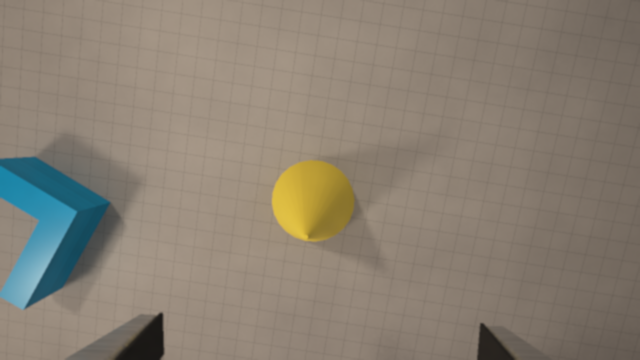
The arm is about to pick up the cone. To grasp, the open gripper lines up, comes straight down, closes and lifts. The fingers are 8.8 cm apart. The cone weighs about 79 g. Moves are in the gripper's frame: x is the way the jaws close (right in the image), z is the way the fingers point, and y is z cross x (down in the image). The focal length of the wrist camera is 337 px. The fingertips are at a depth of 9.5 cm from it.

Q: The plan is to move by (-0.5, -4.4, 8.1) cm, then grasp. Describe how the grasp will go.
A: The fingers miss it, and close on air.
